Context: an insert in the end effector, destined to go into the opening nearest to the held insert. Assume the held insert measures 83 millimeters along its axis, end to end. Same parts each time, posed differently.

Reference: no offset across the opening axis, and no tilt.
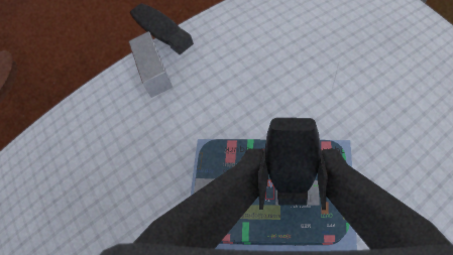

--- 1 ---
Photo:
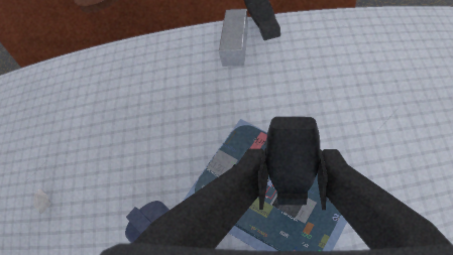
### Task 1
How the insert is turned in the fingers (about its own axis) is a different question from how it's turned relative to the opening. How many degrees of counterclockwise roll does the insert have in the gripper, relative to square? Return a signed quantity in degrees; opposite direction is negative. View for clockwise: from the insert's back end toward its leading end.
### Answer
0
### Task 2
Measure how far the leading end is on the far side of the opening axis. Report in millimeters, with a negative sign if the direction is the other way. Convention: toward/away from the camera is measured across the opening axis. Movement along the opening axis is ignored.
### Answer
0
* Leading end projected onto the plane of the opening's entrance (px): (292, 203)
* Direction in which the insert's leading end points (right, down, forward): [-0.04, 0.45, 0.89]
